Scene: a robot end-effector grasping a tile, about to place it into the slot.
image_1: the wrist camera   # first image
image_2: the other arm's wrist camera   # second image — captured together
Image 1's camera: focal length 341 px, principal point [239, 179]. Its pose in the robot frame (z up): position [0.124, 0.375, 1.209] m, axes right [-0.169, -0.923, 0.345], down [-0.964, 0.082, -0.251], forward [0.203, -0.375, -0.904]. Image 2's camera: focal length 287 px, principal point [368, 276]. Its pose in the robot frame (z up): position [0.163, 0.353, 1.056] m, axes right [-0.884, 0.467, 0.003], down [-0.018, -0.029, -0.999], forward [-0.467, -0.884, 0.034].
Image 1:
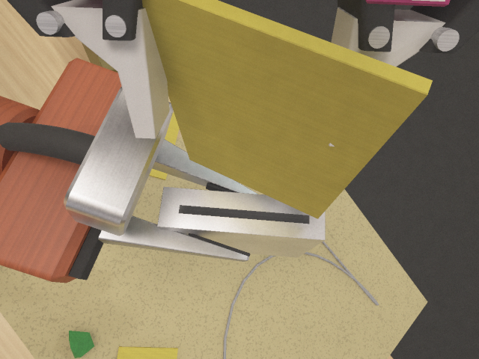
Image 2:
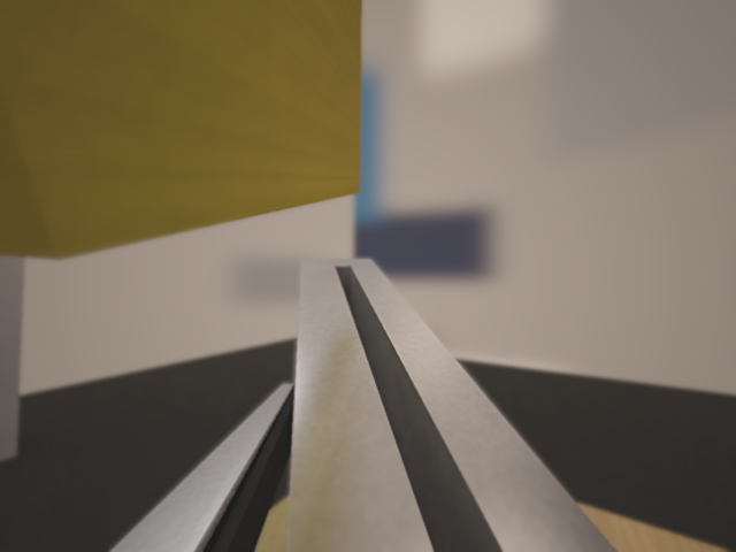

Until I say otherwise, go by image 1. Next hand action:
Turn the tile 22° anticlockwise, as seen from its tail end. Move the tile 4 mm to the left and 9 mm toward the bottom of the picture. Then slide it straight in.
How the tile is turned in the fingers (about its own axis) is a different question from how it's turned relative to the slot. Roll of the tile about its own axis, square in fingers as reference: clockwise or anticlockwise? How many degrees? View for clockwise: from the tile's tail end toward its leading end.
clockwise, 24°
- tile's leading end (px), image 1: [253, 185]
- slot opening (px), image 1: [244, 214]
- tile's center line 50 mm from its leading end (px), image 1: [259, 133]
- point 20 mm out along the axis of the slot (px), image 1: [244, 204]
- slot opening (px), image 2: [367, 321]
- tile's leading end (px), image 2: [305, 202]
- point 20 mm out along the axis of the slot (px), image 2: [373, 196]
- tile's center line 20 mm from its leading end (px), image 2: [297, 40]
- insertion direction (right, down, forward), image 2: [-0.05, 0.95, 0.31]
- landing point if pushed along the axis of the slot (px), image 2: [307, 315]
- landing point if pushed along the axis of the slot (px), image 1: [251, 196]
